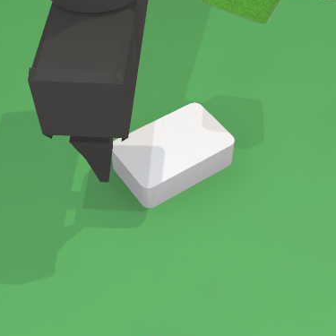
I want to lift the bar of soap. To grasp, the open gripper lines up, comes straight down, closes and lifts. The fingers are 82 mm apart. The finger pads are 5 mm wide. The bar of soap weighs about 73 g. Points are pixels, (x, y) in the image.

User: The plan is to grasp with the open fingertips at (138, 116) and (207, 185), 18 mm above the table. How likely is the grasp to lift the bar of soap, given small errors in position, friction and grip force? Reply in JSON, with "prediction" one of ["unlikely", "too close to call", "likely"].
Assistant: {"prediction": "likely"}
